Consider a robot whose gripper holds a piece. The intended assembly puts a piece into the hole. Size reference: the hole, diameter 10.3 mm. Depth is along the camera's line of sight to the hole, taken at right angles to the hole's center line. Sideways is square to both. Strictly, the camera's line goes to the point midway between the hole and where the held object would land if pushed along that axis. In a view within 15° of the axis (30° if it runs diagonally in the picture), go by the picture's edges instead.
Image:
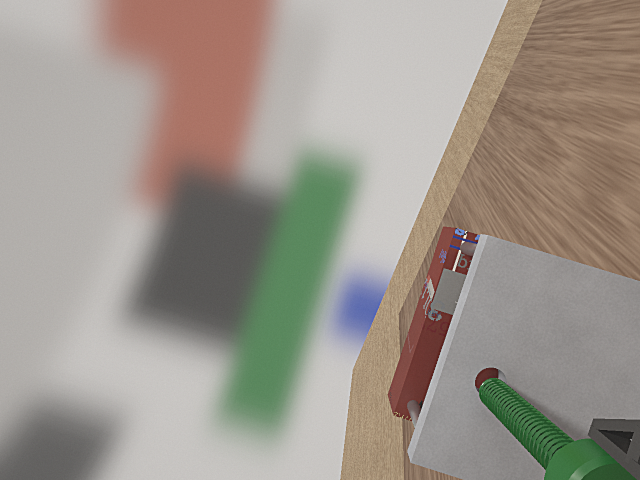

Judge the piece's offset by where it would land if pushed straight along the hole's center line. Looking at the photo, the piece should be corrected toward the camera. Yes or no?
Yes
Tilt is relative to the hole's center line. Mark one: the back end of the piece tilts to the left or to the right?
right
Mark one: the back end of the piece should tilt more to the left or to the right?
left
